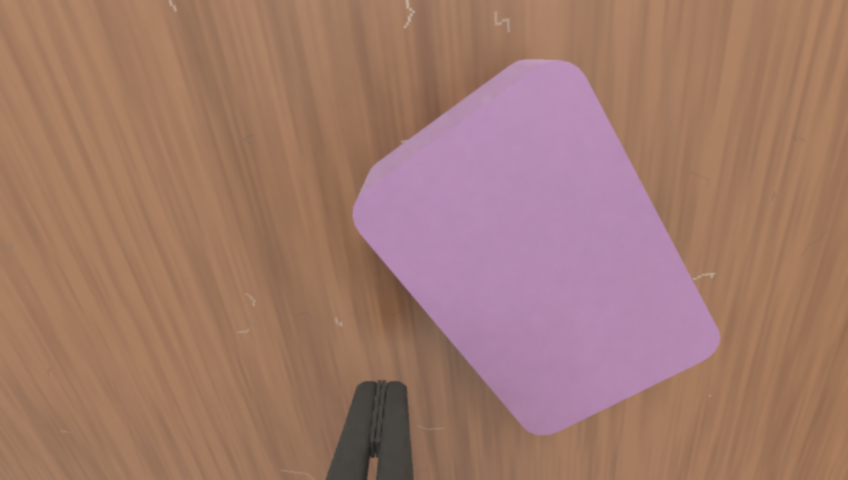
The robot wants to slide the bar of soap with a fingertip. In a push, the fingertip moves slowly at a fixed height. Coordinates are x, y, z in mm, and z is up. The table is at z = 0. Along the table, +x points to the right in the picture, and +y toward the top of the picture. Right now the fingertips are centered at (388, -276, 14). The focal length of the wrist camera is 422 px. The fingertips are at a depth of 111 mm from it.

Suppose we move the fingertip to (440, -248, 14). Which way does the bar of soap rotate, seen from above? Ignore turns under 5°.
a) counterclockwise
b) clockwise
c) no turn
a

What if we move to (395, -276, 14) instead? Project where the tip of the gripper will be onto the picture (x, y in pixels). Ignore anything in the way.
(407, 385)
